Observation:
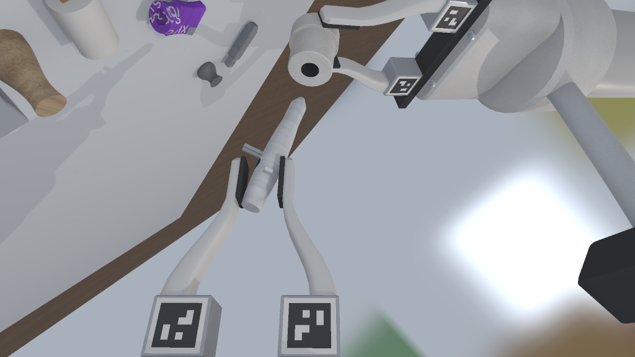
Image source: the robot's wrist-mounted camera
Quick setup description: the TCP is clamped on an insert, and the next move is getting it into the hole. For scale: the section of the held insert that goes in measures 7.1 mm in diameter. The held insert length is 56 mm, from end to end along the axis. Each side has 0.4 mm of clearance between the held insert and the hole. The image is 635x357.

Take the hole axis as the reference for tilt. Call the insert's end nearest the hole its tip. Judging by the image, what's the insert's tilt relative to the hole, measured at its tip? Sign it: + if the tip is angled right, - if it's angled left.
13°

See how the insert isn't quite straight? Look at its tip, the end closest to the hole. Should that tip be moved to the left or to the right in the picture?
Left

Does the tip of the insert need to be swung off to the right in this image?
No.

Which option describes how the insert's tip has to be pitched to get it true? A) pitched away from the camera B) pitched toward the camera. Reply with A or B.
A

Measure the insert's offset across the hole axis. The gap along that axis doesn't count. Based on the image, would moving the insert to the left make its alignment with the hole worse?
Yes

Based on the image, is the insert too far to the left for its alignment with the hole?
Yes

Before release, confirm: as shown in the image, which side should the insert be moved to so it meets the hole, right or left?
Right

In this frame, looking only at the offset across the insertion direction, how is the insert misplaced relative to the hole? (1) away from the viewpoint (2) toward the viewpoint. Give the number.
1

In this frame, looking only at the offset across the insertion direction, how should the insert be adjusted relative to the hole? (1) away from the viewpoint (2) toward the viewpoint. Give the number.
2

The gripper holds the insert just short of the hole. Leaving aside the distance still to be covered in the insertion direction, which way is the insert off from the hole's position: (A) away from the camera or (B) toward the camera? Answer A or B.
A
